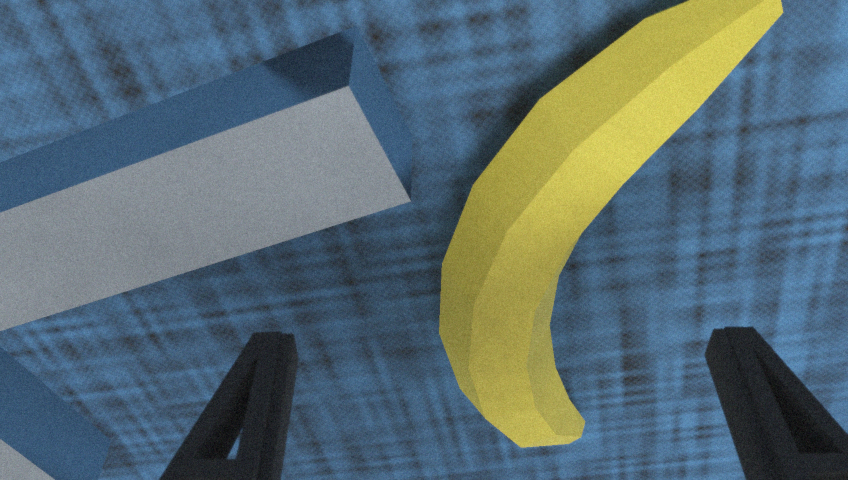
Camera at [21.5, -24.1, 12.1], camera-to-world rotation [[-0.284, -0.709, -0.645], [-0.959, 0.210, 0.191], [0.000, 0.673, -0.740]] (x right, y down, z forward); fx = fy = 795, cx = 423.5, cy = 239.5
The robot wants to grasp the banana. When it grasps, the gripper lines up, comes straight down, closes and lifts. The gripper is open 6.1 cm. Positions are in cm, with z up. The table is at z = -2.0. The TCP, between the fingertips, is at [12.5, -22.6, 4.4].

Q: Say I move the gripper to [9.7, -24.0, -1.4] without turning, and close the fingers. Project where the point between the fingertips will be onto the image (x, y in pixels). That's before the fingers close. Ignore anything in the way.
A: [570, 207]

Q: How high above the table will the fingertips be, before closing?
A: 0.6 cm

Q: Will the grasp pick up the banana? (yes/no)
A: yes
